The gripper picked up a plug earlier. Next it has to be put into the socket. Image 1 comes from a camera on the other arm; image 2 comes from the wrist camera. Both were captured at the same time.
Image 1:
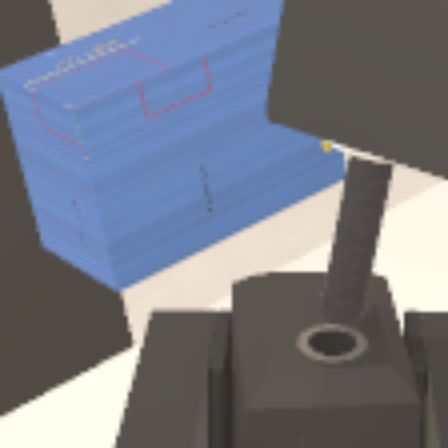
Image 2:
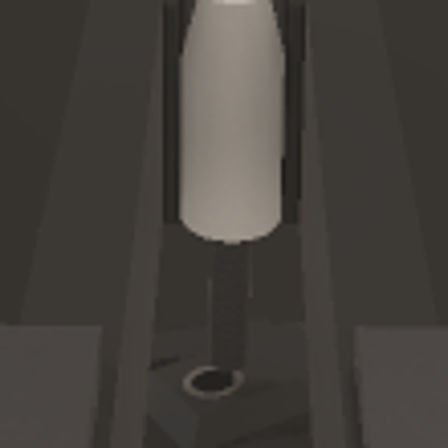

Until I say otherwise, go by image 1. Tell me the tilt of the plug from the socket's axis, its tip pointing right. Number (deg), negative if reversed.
-8.2
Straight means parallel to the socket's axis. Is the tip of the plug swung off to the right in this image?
No.
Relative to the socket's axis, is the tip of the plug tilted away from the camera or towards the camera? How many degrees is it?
2.4 deg towards
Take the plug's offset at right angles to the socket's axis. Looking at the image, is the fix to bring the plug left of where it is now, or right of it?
The fix is to bring it left.
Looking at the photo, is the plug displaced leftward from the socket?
No
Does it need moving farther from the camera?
No.
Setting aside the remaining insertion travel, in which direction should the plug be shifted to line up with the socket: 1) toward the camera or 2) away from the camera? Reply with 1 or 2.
1
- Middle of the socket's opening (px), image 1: (332, 342)
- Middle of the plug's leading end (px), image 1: (340, 317)
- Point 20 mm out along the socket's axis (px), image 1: (339, 144)
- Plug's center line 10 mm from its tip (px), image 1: (359, 220)
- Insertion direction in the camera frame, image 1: [-0.05, 0.88, 0.47]
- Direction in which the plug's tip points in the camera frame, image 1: [-0.19, 0.89, 0.43]
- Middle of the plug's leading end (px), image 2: (229, 365)
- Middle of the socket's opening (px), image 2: (213, 381)
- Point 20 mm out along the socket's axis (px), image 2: (197, 204)
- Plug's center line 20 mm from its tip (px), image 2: (231, 197)
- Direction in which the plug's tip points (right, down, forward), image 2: [-0.02, 0.95, 0.32]
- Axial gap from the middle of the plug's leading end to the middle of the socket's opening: 1.7 mm
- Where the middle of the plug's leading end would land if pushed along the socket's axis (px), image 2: (230, 379)
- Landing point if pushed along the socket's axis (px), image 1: (339, 333)
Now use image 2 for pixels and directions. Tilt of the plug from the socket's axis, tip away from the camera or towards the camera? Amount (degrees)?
7.0 deg away
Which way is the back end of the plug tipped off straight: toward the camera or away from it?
The back end is tipped toward the camera.
